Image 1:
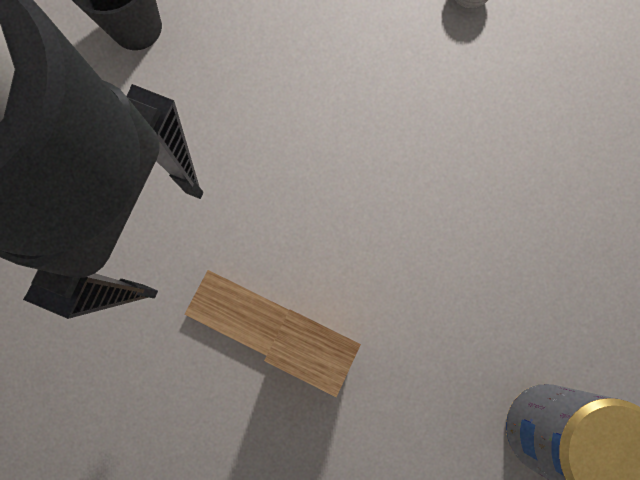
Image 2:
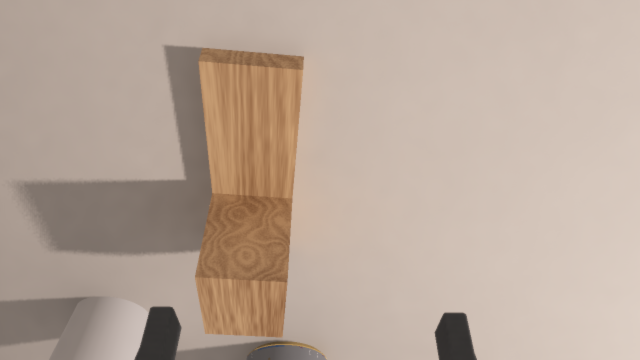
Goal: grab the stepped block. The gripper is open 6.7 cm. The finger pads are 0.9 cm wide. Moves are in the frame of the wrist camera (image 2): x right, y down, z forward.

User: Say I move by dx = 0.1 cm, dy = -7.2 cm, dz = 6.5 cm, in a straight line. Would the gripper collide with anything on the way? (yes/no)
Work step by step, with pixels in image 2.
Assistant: Path of the gripper's tip: (308, 319) to (314, 89)
Height above the table: 12.4 cm to 2.7 cm
Nothing is in the way.
Answer: no

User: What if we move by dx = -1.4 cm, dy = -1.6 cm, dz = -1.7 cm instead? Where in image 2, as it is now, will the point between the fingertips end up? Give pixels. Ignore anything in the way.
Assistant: (243, 269)

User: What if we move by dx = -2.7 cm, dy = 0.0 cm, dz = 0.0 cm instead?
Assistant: (203, 319)

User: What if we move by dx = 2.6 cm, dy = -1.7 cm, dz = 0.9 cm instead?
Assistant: (402, 247)

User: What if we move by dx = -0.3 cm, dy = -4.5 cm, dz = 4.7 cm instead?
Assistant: (302, 154)
